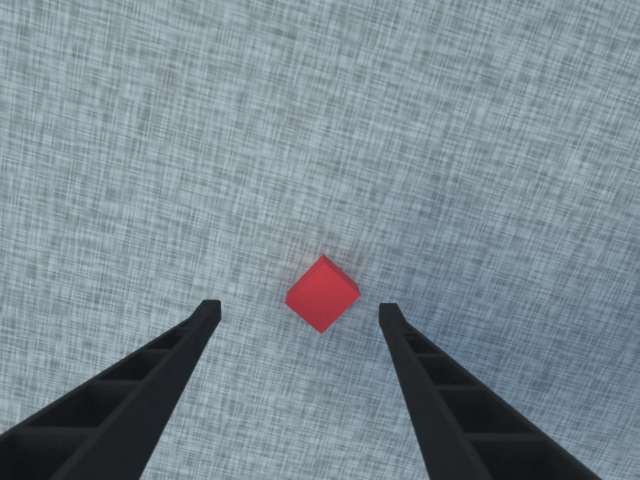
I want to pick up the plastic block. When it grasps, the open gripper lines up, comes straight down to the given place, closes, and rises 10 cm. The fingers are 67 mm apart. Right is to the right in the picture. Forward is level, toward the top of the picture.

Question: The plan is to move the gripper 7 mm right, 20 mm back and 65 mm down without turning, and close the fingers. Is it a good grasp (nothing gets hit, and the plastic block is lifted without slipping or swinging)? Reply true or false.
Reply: true

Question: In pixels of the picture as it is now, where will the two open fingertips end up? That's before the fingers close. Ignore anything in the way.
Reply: (262, 297) and (371, 299)

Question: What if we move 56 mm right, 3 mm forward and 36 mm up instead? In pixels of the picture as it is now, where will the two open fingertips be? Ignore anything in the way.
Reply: (363, 345) and (565, 348)

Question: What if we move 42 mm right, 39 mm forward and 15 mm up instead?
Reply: (321, 227) and (504, 230)
